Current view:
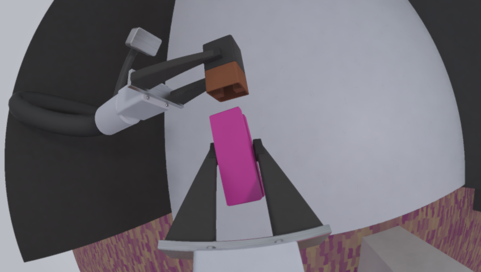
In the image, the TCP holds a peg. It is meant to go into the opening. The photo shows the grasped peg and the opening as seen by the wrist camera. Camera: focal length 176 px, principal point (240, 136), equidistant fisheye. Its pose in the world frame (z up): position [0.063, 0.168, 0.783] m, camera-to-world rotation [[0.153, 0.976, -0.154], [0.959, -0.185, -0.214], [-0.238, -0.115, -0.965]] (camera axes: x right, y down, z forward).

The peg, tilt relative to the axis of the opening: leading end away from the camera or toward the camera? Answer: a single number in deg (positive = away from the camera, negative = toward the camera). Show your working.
If it were straight, the peg would be seen about 73° from end-on
It's seen about 66° from end-on
Its rear end leans 73 - 66 = 7° toward the camera, so its leading end points away from the camera
Final answer: 7
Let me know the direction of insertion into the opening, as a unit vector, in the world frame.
[-1.00, 0.00, -0.02]
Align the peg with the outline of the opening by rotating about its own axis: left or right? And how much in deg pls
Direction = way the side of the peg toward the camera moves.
Left, 5 deg
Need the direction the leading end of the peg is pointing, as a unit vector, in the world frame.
[-0.99, -0.10, -0.11]
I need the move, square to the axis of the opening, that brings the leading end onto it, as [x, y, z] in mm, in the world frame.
[0.0, 3.6, 1.3]
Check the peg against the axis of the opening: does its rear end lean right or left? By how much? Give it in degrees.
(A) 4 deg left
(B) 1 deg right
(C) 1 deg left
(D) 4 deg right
D
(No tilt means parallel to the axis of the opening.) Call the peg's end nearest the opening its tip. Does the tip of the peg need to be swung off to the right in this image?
Yes.
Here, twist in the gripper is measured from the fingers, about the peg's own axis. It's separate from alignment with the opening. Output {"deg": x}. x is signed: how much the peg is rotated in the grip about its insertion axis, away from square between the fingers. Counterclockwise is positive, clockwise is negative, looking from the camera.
{"deg": 15}
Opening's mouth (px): (228, 93)
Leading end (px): (228, 115)
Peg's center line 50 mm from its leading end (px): (240, 169)
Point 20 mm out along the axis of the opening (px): (231, 113)
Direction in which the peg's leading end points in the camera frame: [-0.22, -0.93, 0.28]
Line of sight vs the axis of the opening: 66 deg
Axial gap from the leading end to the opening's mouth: 21.6 mm
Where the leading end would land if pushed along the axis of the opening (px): (225, 94)
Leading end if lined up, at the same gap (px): (231, 114)
